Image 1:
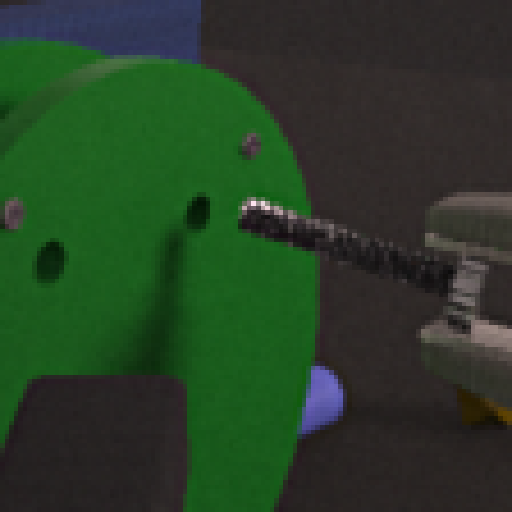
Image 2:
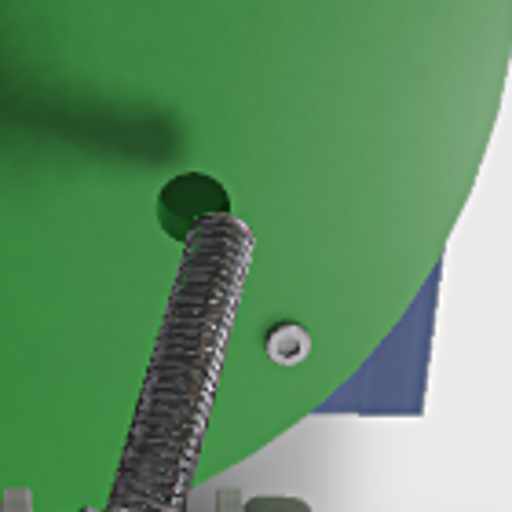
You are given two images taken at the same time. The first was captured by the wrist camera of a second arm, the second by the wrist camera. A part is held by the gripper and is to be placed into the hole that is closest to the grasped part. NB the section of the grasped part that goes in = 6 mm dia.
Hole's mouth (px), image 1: [198, 214]
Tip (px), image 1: [244, 214]
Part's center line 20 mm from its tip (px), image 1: [358, 251]
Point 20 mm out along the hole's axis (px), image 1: [295, 235]
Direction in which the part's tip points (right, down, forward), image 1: [-0.93, -0.27, 0.26]
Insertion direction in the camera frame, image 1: [-0.83, -0.11, 0.55]
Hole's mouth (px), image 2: [193, 208]
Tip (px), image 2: [222, 236]
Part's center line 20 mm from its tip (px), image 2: [176, 401]
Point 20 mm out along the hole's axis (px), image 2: [194, 305]
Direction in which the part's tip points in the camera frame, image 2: [0.20, -0.81, 0.55]
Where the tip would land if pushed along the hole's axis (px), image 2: [219, 187]
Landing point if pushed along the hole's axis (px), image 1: [191, 202]
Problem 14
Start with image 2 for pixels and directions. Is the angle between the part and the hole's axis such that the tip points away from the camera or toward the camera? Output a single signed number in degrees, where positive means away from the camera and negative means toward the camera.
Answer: -16
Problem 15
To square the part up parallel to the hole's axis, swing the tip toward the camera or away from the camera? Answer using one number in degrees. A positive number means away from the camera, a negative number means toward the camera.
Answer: +16
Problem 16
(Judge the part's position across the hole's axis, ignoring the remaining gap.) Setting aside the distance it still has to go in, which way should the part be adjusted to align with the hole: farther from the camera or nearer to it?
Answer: Farther
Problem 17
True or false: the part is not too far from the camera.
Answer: True
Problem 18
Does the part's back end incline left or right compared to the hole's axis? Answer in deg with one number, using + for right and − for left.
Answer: -12
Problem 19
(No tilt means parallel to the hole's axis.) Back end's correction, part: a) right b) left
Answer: a
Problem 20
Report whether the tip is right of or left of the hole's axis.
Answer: Right
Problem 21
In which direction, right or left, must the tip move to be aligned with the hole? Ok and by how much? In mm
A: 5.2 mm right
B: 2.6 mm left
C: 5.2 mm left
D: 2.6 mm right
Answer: B
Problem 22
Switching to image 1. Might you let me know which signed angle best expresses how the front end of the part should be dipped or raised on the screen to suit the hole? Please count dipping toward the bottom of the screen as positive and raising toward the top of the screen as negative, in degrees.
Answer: +6°
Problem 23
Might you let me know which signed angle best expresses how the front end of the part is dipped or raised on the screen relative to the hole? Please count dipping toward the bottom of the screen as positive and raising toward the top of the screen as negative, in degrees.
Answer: -6°
